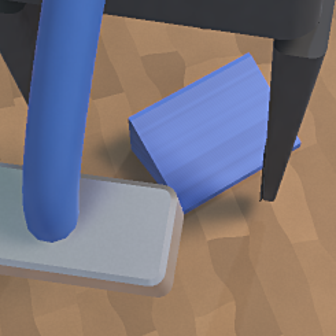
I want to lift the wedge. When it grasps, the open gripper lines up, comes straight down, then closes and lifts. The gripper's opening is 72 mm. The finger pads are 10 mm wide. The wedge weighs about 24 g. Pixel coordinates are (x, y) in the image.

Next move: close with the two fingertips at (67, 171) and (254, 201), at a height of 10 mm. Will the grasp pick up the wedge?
No
